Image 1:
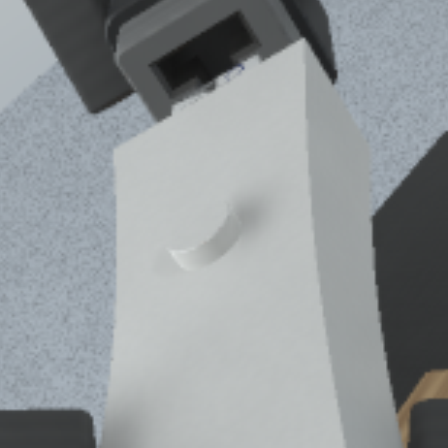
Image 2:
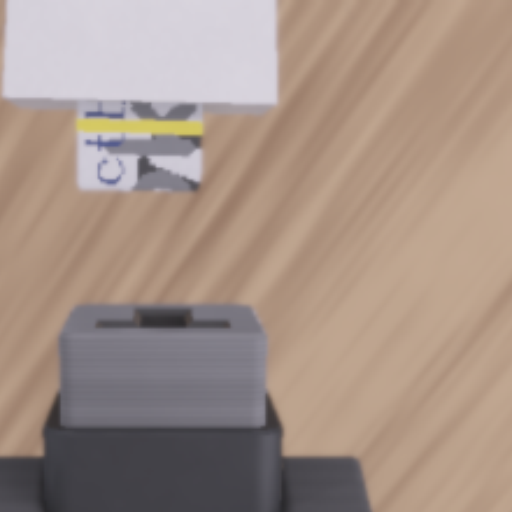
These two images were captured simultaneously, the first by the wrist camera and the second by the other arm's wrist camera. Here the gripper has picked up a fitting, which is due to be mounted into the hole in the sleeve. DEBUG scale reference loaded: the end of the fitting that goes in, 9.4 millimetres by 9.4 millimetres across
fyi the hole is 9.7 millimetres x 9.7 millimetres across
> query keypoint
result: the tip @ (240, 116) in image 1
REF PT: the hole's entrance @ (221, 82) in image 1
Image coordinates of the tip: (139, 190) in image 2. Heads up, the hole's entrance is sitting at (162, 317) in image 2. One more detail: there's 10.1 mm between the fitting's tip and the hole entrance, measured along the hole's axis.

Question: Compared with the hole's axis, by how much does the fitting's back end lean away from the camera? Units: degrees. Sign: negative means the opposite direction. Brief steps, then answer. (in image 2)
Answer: If it were straight, the fitting would be seen about 87° from end-on
It's seen about 90° from end-on
Its back end leans 90 - 87 = 3° away from the camera, so its tip points toward the camera
So: 3

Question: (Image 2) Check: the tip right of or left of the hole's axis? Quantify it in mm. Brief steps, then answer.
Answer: Tip at (139, 190), hole at (162, 317)
Gap along the axis ≈ 10.1 mm
Pushed straight in, it lands at (140, 316)
Its miss has a component of 22.4 px left
Scale that way ≈ 11.98 px/mm
Offset = 22.4 / 11.98 = 1.9 mm
So: Left, 1.9 mm

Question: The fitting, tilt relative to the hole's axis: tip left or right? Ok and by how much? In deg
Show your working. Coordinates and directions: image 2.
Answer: Tip at (139, 190)
10 mm back along its center line: (141, 56)
If it were straight, that would be at (138, 55)
The difference has a component of 3.1 px right
At about 12.86 px/mm, that's 3.1 / 12.86 = 0.2 mm
Its back end leans asin(0.2 / 10) = 1° that way, so its tip points left
So: Left, 1°

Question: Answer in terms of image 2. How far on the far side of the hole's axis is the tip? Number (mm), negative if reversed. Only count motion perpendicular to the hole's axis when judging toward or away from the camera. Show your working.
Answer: Image 2: tip at (139, 190), hole at (162, 317)
Image 1: tip at (240, 116), hole at (221, 82)
Let g be the gap along the axis, d the offset away from image 2's camera, and s the offset to the right in image 2
s ≈ -1.9 mm
In image 2 it looks 10.0 mm out along the axis: 0.99 g + 0.15 d = 10.0
In image 1 it looks 3.1 mm out along the axis: 0.37 g + 0.78 d + 0.5 s = 3.1
Solving: g = 10.0 mm, d = 0.4 mm
So: 0.4
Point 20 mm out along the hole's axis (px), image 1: (221, 167)
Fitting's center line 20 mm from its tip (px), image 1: (244, 223)
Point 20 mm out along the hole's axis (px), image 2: (162, 56)
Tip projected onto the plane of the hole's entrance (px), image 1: (240, 76)

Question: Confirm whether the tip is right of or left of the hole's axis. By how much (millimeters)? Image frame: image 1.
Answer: Right, 1.8 mm

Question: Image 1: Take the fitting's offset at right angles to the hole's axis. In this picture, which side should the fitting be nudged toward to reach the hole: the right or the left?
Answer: It should be nudged toward the left.
